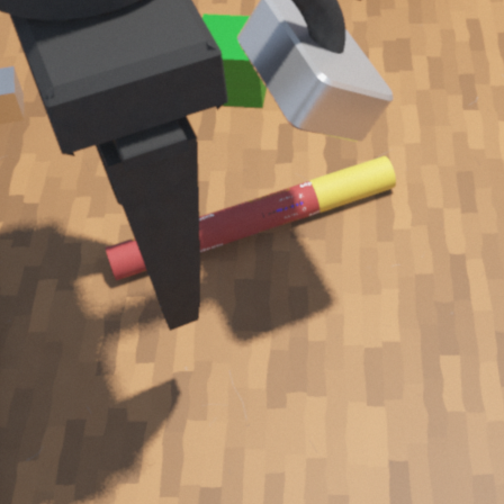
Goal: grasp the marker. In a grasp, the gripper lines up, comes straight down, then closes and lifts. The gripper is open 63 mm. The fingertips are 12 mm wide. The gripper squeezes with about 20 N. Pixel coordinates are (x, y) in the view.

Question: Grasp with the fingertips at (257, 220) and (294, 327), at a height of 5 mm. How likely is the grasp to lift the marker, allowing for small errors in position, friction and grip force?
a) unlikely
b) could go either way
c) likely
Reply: a
